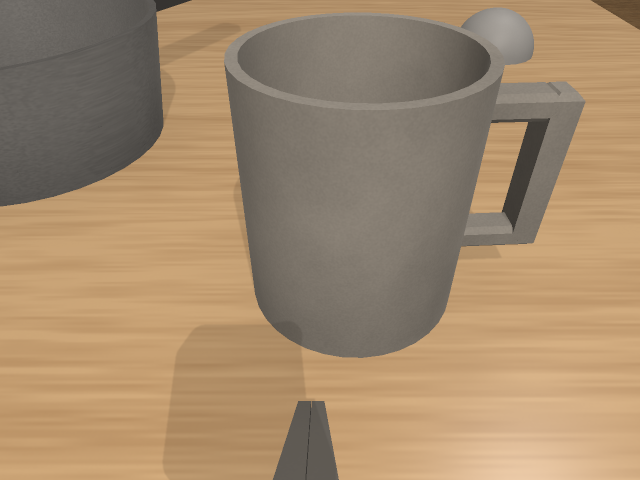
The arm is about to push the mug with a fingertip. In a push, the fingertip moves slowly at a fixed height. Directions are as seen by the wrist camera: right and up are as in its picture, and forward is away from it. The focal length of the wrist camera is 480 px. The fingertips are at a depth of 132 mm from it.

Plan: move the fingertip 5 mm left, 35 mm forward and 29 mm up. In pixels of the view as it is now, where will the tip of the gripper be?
[298, 296]

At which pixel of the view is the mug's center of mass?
[372, 199]

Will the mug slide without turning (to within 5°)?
No.

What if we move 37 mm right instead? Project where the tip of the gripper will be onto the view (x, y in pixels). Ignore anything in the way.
[445, 416]

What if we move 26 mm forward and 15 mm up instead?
[312, 340]
